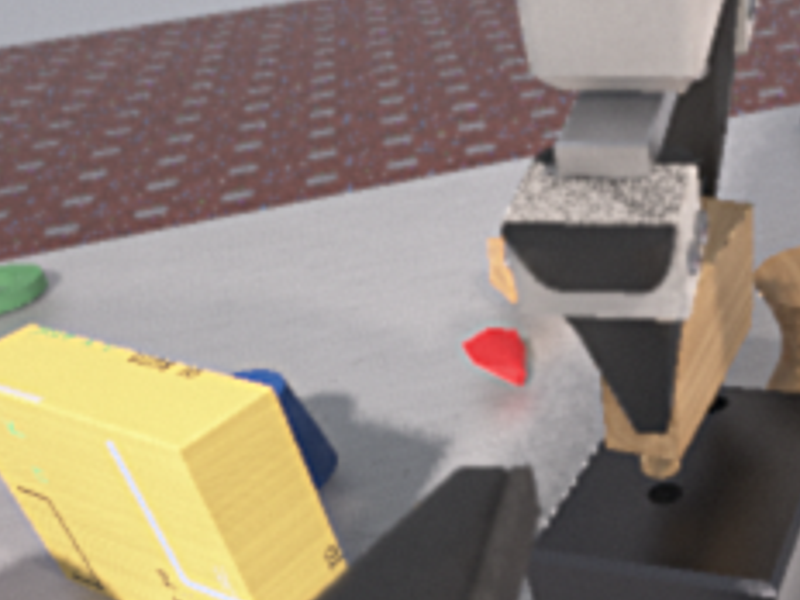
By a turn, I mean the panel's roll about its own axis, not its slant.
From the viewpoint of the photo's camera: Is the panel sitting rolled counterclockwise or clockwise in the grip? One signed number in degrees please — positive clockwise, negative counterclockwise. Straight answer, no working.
11
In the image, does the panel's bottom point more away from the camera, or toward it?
Away
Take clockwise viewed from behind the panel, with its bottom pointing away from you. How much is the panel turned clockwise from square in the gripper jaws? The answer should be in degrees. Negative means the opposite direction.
11
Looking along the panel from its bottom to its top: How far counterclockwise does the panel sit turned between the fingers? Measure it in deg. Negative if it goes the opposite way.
11
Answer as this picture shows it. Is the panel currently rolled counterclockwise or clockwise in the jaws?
Clockwise
